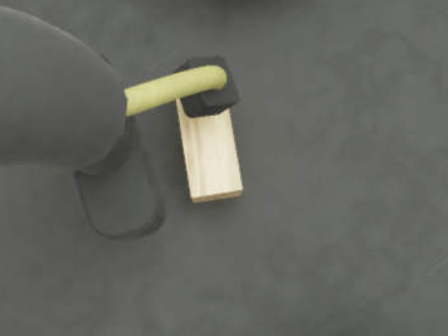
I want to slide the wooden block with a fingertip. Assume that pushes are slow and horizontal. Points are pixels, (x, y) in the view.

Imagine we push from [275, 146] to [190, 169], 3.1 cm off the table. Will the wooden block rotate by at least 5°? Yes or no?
Yes
